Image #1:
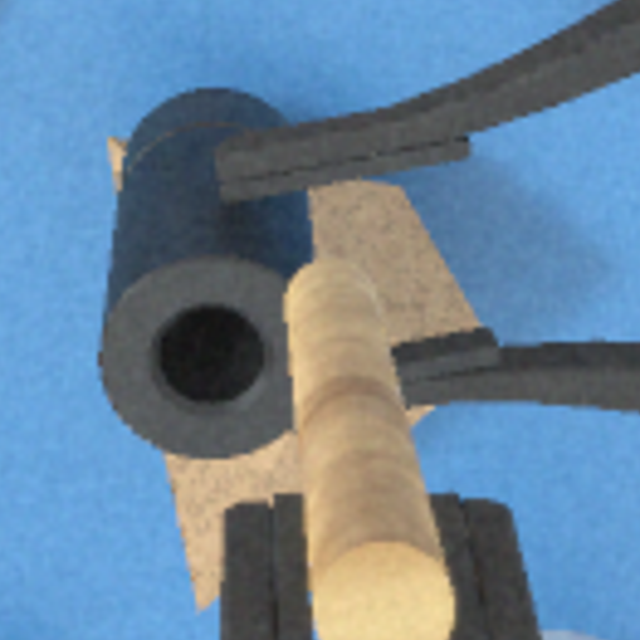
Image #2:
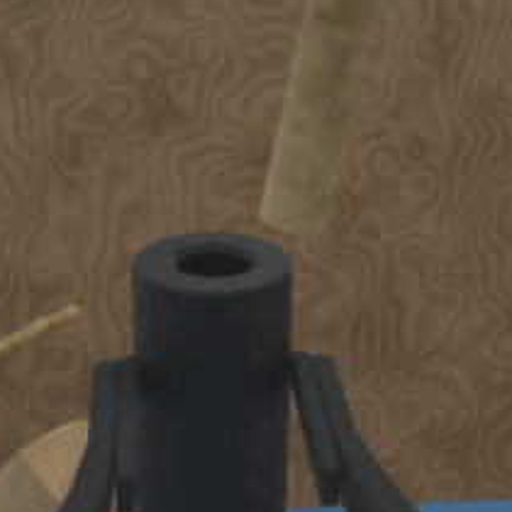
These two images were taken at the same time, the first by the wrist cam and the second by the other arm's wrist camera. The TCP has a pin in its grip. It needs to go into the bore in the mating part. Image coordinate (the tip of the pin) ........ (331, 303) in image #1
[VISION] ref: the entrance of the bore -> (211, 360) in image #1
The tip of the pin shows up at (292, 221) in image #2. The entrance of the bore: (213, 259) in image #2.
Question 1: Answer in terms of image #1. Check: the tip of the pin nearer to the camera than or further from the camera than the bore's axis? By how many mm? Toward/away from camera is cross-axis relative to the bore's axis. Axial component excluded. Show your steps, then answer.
Image #1: tip at (331, 303), bore at (211, 360)
Image #2: tip at (292, 221), bore at (213, 259)
Let g be the gap along the axis, d the offset away from image #1's camera, and s the offset to the right in image #1
s ≈ 11.4 mm
In image #1 it looks -5.1 mm out along the axis: 0.46 g + 0.89 d - 0.05 s = -5.1
In image #2 it looks 4.7 mm out along the axis: 0.93 g + 0.02 d - 0.38 s = 4.7
Solving: g = 9.9 mm, d = -10.2 mm
So: 10.2 mm nearer
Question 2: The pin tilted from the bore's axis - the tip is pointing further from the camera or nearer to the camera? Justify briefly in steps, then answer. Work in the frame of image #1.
If it were straight, the pin would be seen about 26° from end-on
It's seen about 15° from end-on
Its rear end leans 26 - 15 = 11° nearer to the camera, so its tip points further from the camera
So: further
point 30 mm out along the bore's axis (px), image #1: (209, 531)
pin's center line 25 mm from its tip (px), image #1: (345, 386)
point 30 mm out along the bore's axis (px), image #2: (216, 40)
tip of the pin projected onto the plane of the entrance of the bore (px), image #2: (290, 296)
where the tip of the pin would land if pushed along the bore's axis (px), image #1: (326, 257)
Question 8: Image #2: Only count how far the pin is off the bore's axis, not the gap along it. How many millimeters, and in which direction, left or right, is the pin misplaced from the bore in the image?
10.0 mm, right
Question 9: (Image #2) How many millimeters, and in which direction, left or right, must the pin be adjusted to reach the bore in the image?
10.0 mm, left
